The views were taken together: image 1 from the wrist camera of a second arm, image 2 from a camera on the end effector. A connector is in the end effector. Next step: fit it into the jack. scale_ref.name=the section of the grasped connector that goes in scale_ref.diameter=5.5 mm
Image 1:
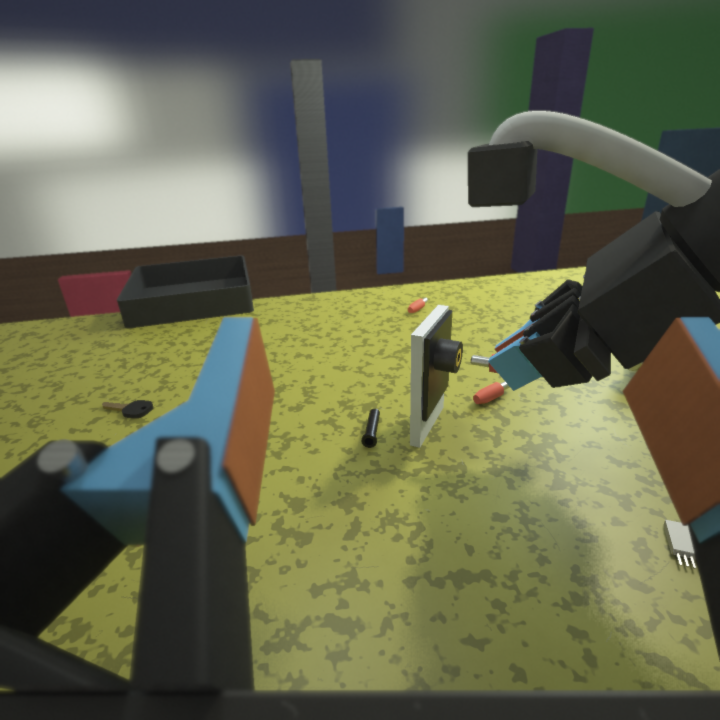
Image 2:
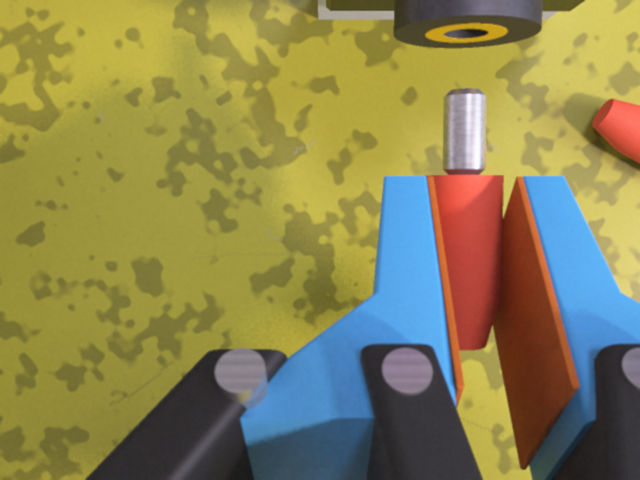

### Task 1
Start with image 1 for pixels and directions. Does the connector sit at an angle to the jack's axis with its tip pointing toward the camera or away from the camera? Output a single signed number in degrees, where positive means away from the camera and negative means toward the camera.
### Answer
0
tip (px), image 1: [471, 359]
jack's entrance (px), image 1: [458, 357]
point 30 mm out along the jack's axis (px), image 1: [512, 366]
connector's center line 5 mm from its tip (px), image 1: [480, 361]
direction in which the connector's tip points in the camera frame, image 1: [-0.90, -0.17, 0.40]
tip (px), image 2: [465, 90]
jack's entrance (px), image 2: [465, 33]
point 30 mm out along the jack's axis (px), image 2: [461, 264]
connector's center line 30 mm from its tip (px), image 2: [461, 318]
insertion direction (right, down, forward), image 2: [0.00, -1.00, -0.08]
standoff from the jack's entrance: 7 mm
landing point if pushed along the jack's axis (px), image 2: [466, 33]
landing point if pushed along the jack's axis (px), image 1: [458, 357]

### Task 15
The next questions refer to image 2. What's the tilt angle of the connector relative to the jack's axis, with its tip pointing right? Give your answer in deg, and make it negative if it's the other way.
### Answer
0

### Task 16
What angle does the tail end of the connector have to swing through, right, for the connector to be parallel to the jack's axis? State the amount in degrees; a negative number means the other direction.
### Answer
0
